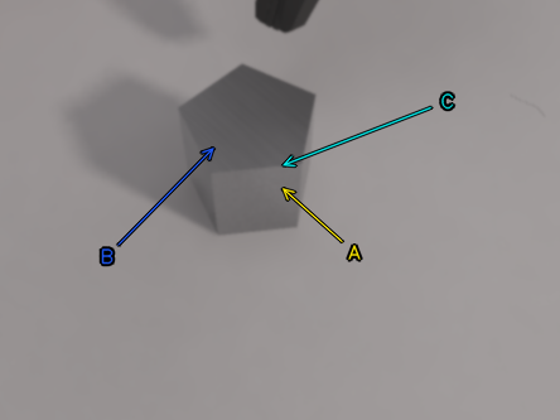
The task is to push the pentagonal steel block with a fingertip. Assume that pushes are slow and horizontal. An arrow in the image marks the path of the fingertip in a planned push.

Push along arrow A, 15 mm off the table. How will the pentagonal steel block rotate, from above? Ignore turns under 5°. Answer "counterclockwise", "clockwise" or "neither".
neither
